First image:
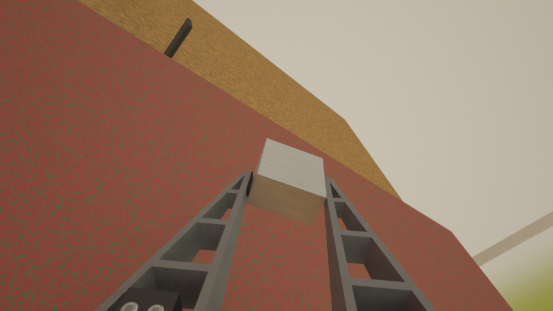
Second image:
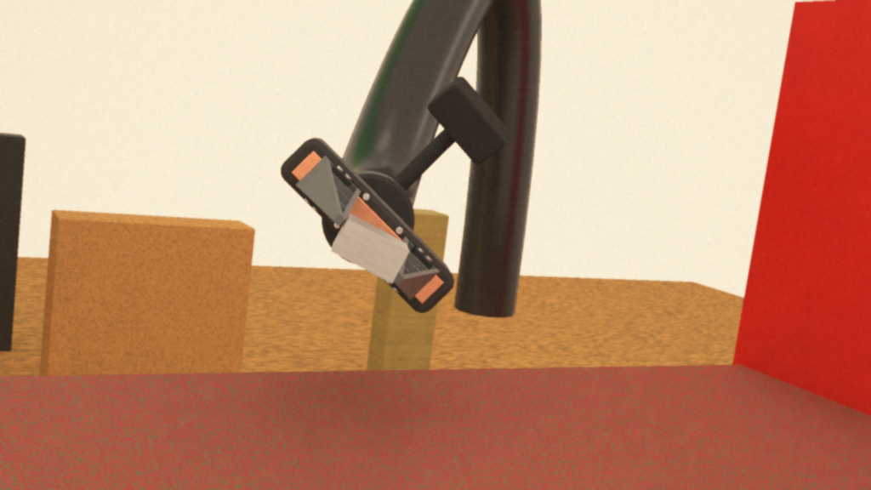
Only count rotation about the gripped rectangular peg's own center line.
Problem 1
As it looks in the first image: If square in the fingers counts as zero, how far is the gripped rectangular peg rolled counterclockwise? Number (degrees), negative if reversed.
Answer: -17

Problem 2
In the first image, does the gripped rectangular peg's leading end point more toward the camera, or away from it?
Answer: Away
